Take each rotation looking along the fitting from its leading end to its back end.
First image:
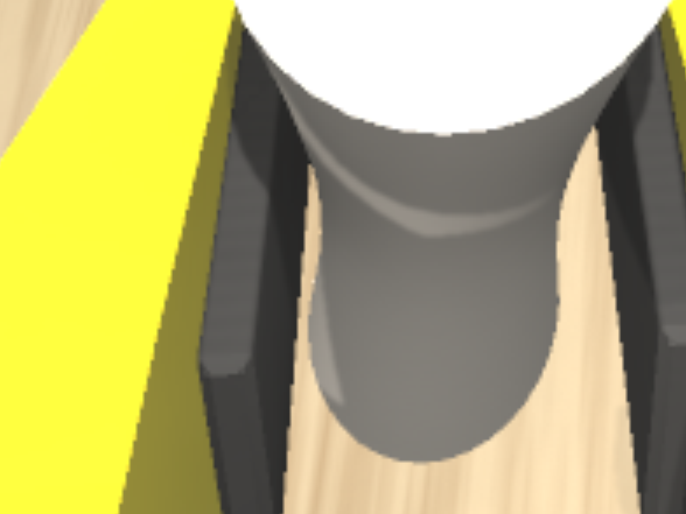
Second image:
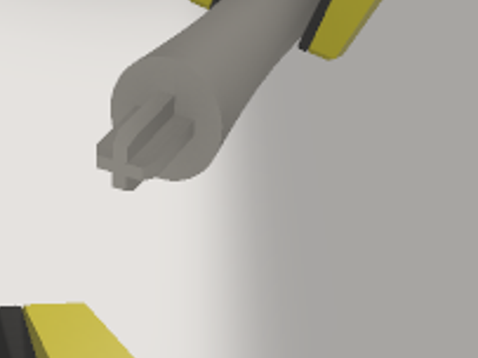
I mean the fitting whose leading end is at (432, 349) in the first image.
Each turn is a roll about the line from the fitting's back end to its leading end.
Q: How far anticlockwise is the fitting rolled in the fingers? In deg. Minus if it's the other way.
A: +14
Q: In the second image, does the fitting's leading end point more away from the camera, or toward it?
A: toward
